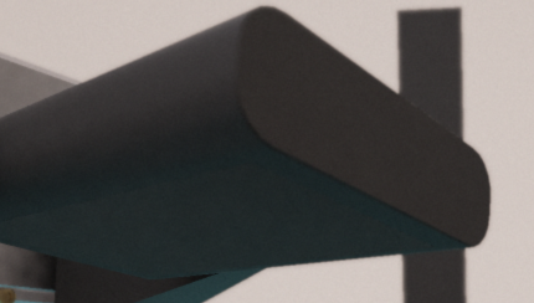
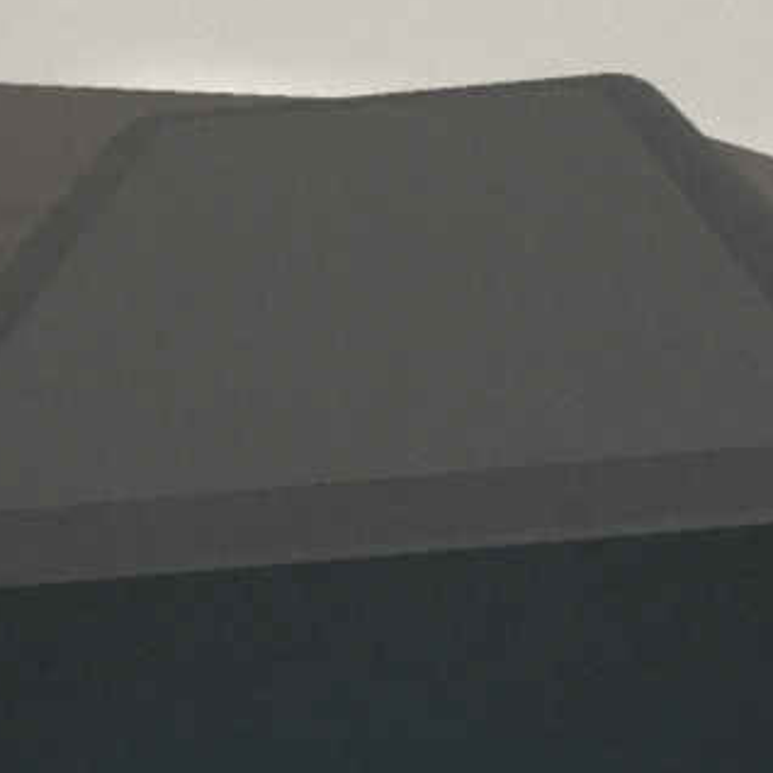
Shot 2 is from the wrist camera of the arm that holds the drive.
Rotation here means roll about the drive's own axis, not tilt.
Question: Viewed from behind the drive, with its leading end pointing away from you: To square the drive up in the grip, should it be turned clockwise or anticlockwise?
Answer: clockwise
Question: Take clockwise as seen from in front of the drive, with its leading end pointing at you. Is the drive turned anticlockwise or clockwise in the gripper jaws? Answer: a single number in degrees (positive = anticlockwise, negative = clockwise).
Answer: -5.3
